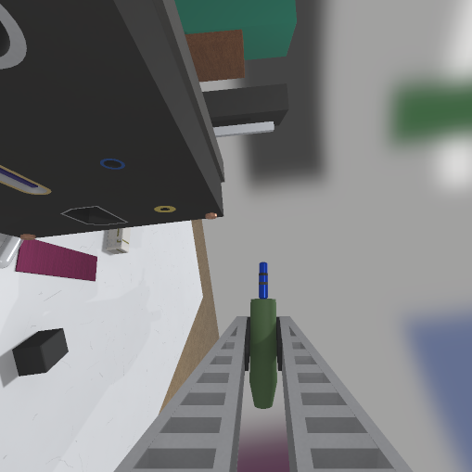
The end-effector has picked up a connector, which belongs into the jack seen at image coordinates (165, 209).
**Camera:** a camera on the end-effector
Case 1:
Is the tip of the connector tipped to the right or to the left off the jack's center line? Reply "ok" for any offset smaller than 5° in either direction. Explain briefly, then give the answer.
Tip at (263, 262)
30 mm back along its center line: (263, 344)
If it were straight, that would be at (273, 343)
The difference has a component of 9.5 px to the left
At about 2.67 px/mm, that's 9.5 / 2.67 = 3.6 mm
Its back end leans asin(3.6 / 30) = 7° that way, so its tip points to the right
So: right
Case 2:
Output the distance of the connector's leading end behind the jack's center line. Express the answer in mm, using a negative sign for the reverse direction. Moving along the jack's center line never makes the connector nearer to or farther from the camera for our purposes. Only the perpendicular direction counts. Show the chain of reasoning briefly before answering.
Tip at (263, 262), jack at (165, 209)
Gap along the axis ≈ 28.0 mm
Pushed straight in, it lands at (255, 197)
Its miss has a component of 6.6 px toward the viewer
Scale that way ≈ 0.8 px/mm
Offset = 6.6 / 0.8 = 8.2 mm
So: -8.2
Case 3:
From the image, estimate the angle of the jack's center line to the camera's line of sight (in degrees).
71°
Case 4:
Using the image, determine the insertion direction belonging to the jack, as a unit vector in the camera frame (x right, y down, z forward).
[-0.12, -0.95, 0.28]
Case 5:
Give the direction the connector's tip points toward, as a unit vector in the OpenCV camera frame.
[0.00, -0.96, 0.29]
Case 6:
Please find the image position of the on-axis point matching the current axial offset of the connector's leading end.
(166, 274)
